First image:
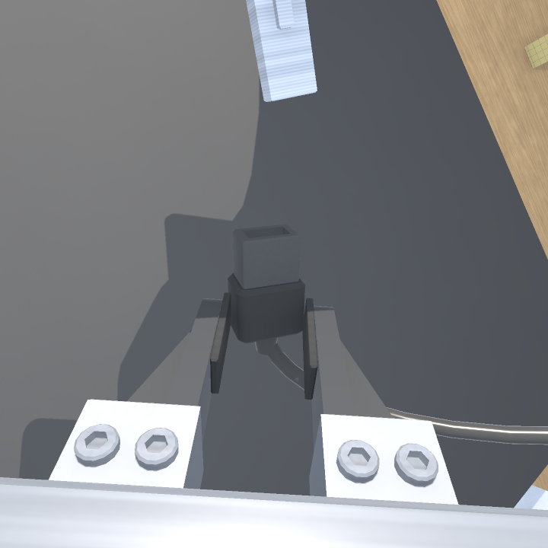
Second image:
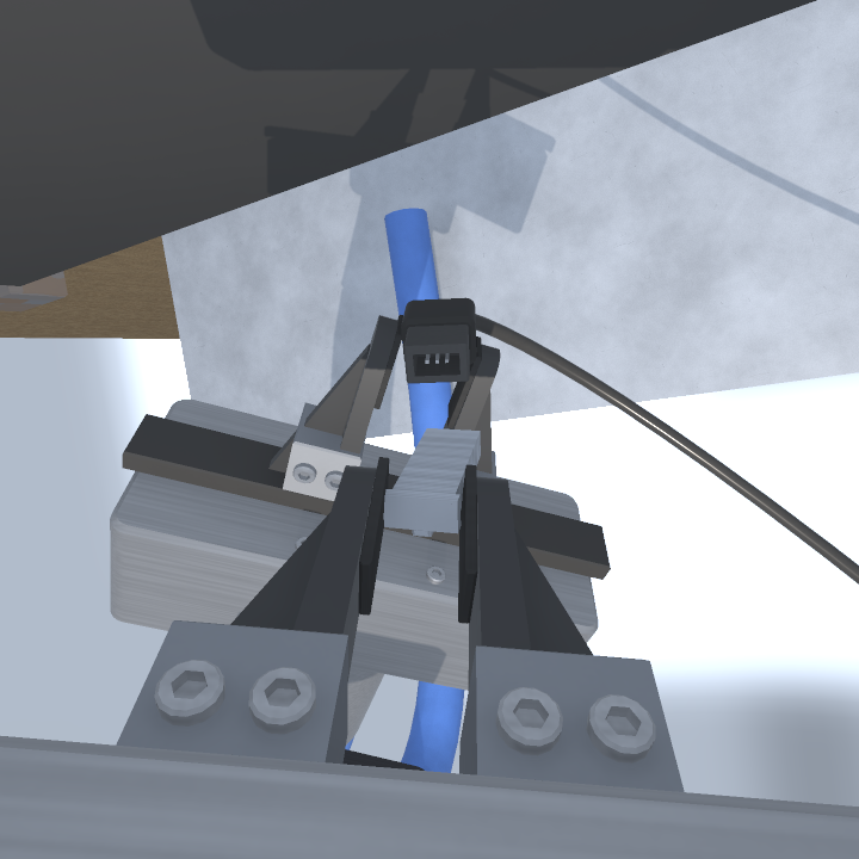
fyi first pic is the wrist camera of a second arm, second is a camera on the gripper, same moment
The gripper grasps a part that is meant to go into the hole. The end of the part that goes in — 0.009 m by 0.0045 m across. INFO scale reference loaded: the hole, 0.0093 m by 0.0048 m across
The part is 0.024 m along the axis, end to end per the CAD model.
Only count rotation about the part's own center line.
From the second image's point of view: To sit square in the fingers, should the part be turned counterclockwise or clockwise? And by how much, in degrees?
Clockwise, 7 degrees

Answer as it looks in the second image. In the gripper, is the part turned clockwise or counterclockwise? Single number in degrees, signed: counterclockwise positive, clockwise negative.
7
